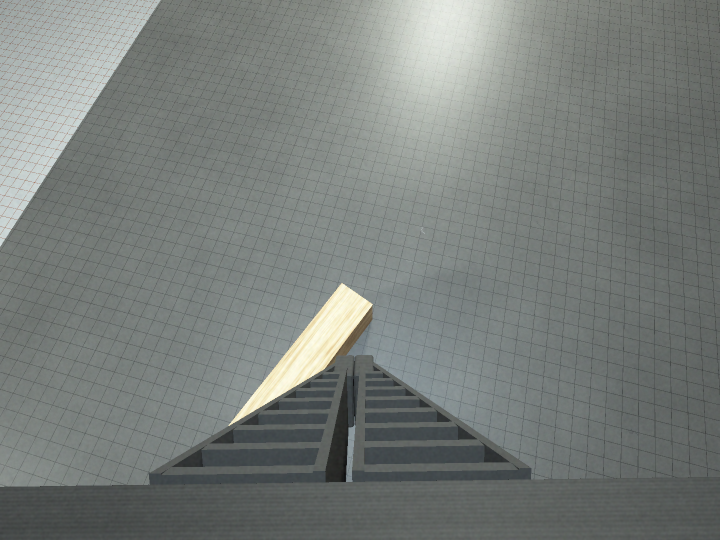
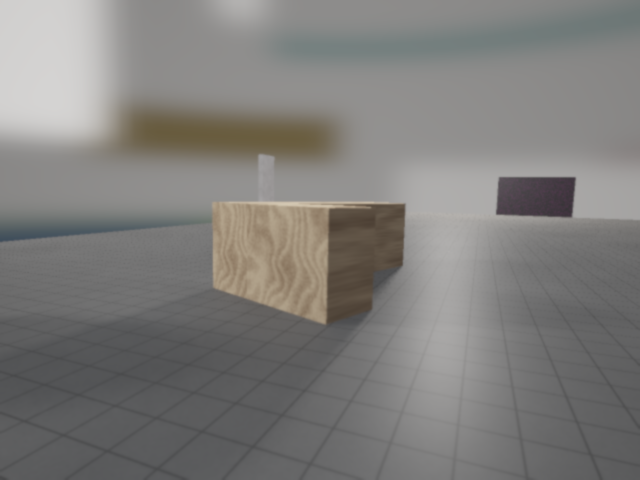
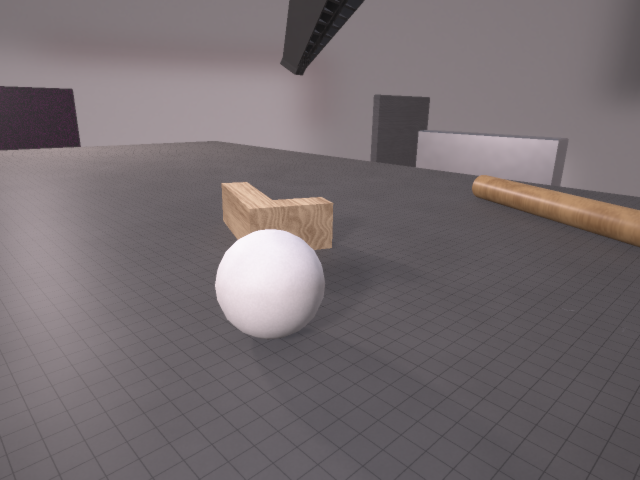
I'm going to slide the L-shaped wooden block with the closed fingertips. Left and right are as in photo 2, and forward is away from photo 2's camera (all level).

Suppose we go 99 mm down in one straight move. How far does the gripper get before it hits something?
All the way
